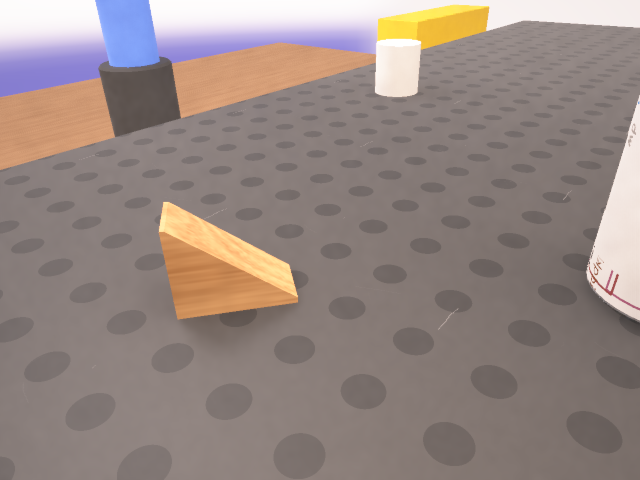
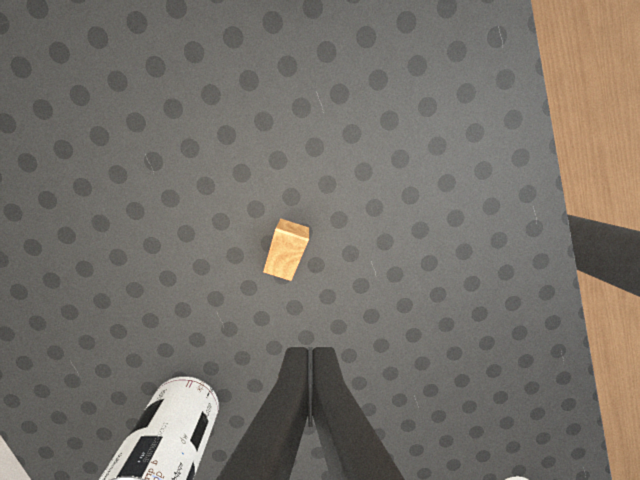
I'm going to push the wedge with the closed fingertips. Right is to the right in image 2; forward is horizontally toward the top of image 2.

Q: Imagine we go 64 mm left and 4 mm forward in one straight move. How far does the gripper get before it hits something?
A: All the way
